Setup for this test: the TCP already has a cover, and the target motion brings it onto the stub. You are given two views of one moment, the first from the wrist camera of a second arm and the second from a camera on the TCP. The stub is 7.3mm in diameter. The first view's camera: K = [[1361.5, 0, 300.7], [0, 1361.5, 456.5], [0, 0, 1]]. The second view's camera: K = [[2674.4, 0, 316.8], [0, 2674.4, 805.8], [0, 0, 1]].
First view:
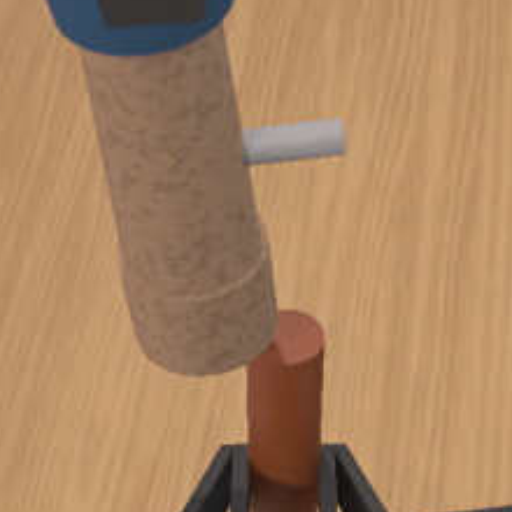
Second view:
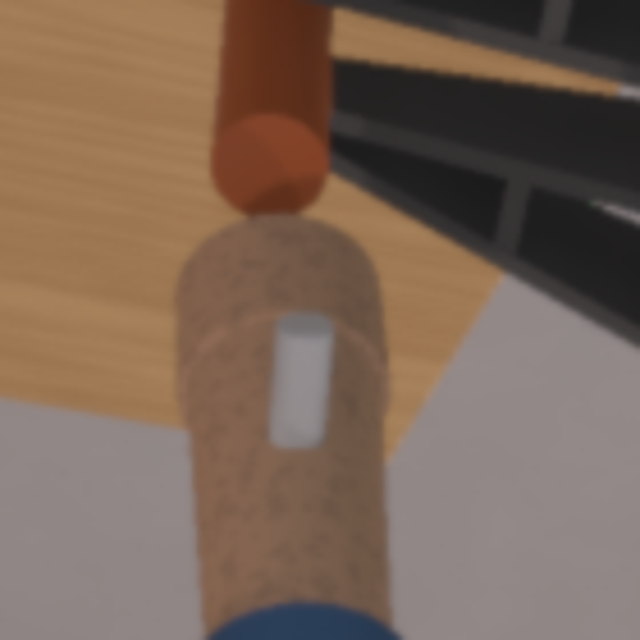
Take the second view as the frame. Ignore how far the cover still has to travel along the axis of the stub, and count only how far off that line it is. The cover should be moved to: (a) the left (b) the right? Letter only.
a
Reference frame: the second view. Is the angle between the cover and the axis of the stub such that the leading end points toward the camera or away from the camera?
Toward
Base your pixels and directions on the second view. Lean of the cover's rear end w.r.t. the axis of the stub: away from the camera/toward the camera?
Away
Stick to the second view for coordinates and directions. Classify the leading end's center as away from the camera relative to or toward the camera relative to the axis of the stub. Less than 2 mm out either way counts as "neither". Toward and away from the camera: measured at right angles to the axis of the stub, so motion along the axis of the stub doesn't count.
Away
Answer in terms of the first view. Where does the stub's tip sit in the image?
[285, 336]
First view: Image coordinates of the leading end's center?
[207, 323]
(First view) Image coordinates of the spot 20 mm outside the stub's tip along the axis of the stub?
[286, 156]
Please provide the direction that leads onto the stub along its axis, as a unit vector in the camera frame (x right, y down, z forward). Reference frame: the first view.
[-0.02, 0.66, 0.75]
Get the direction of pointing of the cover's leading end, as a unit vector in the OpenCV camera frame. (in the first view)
[0.08, 0.59, 0.80]
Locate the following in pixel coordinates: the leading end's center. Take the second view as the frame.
[278, 295]
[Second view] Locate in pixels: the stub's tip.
[269, 168]
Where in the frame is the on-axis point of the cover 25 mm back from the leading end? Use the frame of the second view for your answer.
[294, 575]
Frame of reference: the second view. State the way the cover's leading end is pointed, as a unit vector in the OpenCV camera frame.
[-0.05, -0.75, 0.66]
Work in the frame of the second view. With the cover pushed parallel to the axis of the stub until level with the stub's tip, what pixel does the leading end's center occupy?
[279, 269]
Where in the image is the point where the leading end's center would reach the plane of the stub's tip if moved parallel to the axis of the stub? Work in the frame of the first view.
[208, 347]
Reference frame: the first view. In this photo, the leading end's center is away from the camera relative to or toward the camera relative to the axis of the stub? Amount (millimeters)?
Toward, 1 mm
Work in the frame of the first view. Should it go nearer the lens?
No
